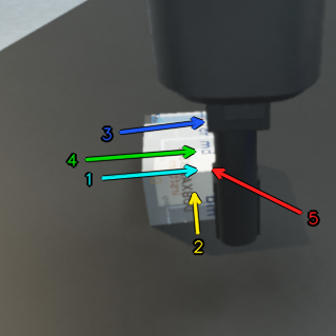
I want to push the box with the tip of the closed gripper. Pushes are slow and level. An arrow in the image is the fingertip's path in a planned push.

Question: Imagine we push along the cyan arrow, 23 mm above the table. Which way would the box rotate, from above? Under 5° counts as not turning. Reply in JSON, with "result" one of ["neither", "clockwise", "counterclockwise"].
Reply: {"result": "counterclockwise"}
